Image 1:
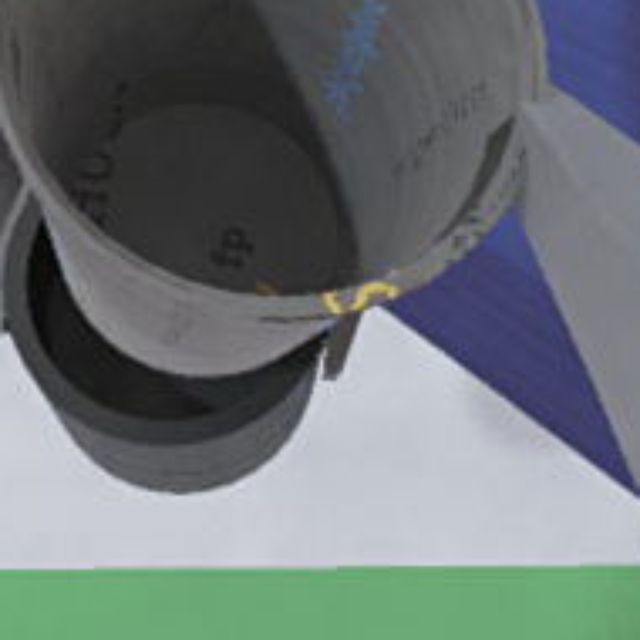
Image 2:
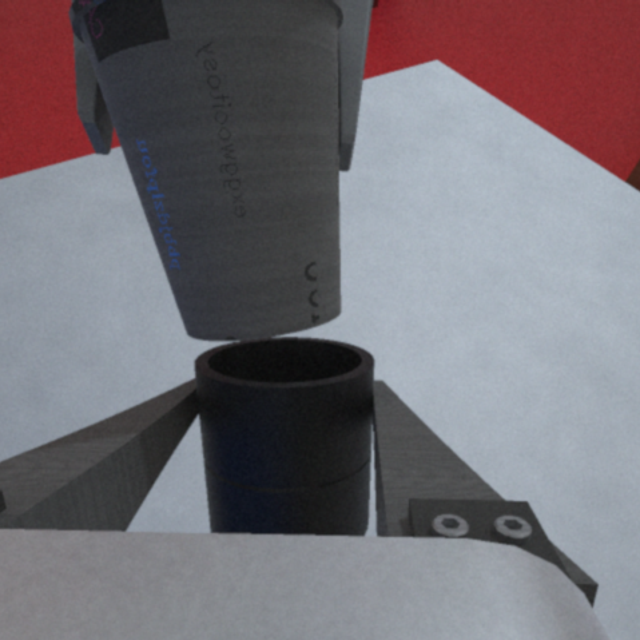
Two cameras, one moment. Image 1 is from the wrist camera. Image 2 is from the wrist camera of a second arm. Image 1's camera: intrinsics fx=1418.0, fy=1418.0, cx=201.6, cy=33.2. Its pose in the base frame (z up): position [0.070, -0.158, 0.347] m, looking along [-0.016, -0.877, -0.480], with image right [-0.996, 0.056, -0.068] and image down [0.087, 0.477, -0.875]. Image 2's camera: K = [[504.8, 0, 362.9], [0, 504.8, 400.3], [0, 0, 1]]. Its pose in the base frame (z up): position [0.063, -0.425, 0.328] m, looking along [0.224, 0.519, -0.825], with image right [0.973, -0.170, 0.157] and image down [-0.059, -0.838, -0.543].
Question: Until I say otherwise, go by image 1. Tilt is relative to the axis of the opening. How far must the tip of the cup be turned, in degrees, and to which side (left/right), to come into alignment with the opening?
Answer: 7 degrees, right

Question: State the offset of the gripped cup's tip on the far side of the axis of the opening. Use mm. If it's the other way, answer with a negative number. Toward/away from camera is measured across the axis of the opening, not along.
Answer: 2

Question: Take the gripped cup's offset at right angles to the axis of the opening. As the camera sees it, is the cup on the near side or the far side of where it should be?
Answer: the far side
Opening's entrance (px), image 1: x=168, y=274
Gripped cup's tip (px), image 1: x=202, y=232
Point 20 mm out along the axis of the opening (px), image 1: x=162, y=237
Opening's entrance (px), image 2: x=286, y=358
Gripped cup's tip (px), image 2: x=265, y=319
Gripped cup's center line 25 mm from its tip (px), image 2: x=249, y=225
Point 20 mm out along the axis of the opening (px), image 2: x=284, y=289
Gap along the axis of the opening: 12 mm
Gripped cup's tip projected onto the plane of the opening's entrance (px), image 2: x=267, y=361
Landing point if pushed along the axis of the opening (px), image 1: x=203, y=255
